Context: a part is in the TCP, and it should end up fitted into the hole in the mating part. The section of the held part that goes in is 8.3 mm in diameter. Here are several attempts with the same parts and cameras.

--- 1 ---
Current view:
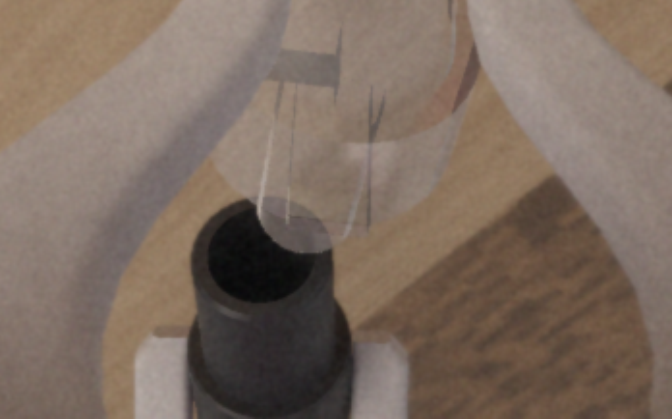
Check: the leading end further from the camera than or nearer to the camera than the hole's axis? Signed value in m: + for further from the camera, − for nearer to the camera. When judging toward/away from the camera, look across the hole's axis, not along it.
0.0005

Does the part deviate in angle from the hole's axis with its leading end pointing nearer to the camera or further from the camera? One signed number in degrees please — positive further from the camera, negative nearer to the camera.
2
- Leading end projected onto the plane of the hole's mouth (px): (306, 244)

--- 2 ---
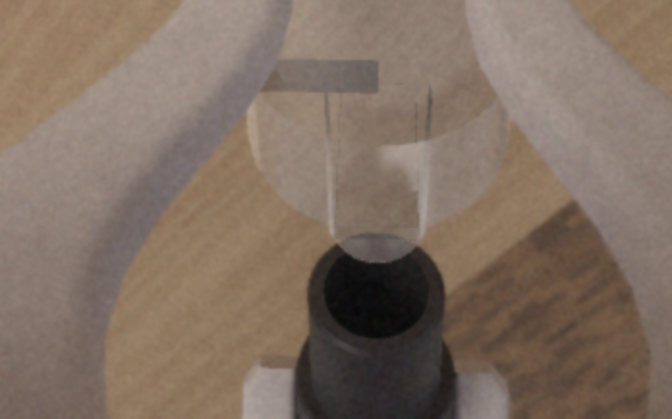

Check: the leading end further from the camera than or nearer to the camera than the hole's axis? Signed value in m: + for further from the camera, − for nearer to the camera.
0.0000

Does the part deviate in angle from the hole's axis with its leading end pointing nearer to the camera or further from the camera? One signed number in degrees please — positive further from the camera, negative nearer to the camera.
0
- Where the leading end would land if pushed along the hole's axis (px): (376, 290)

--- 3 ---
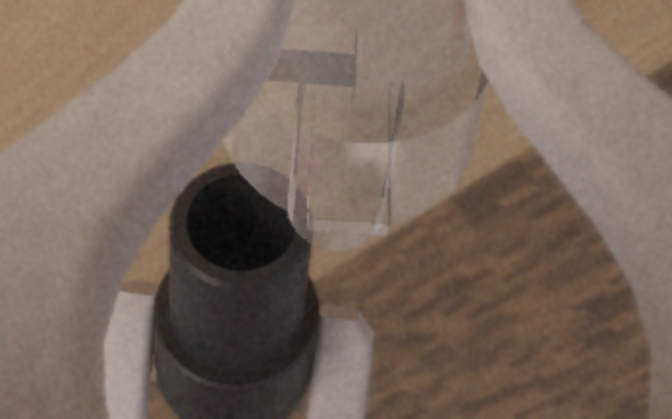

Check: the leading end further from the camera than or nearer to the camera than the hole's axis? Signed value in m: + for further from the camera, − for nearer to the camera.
0.0008

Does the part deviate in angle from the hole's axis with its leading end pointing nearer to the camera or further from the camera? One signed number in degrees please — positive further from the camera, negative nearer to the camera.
0
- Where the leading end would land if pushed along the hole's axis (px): (333, 221)

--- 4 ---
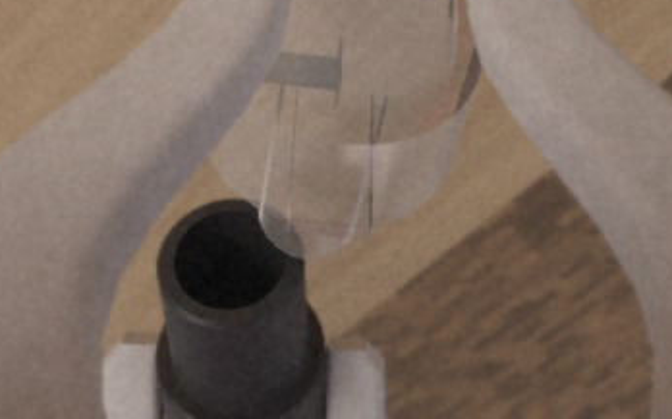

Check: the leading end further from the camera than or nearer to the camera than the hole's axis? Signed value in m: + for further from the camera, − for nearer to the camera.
0.0021

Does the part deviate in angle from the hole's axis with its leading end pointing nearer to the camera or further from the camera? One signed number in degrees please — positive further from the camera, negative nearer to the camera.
1
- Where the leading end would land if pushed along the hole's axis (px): (307, 229)

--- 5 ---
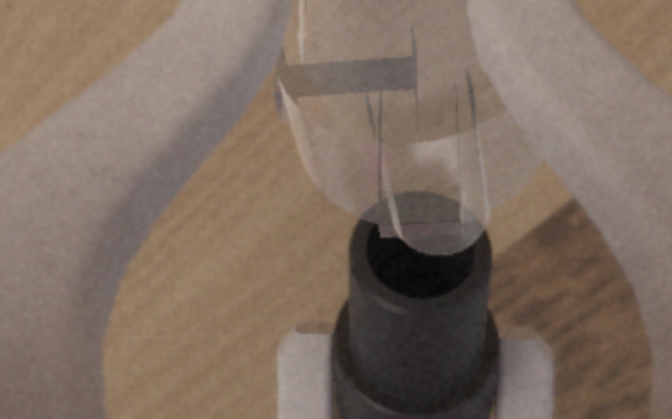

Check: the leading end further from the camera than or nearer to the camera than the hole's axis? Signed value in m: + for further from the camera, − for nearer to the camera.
0.0010

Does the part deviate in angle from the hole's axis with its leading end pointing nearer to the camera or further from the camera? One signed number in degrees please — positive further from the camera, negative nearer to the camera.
2
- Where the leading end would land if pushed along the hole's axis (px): (439, 240)

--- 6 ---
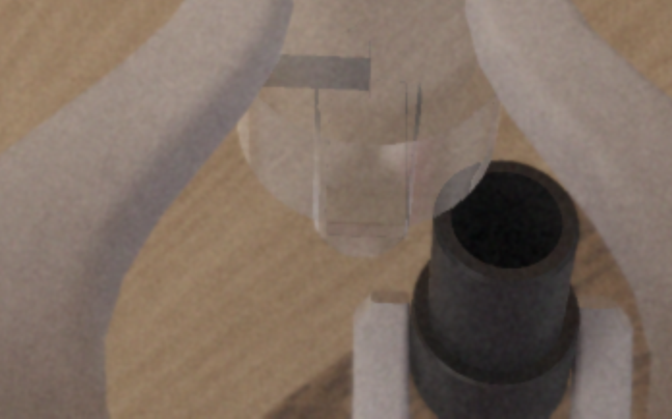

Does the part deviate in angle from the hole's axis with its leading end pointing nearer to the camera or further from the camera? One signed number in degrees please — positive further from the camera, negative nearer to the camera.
-1
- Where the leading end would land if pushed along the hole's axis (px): (361, 218)

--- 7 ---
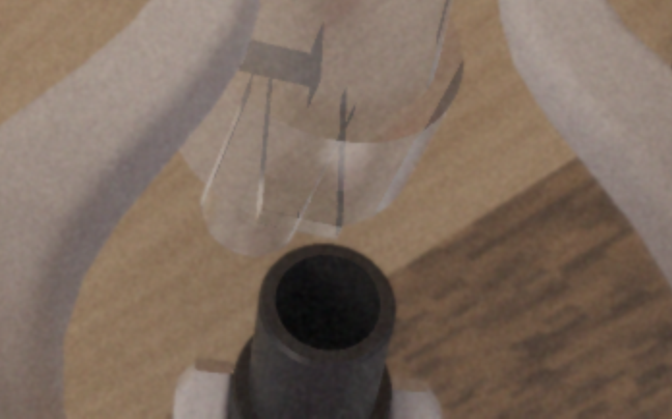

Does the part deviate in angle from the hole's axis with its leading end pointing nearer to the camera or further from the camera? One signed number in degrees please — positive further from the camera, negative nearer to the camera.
-2
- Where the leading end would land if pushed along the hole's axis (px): (239, 292)

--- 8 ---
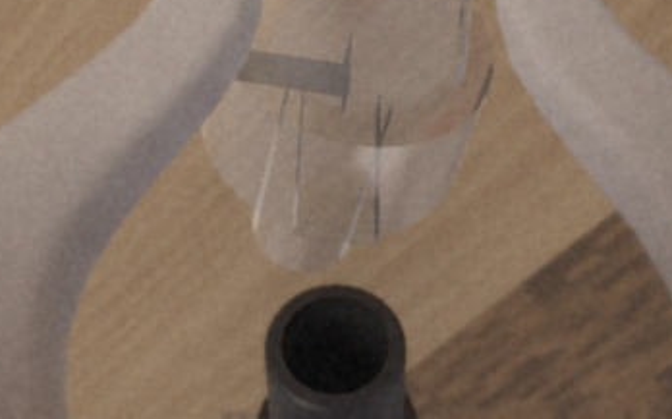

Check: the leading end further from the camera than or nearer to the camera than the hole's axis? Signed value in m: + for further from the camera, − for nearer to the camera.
0.0028

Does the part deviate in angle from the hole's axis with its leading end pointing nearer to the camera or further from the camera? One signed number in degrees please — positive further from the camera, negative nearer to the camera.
0
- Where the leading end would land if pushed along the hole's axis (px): (305, 316)
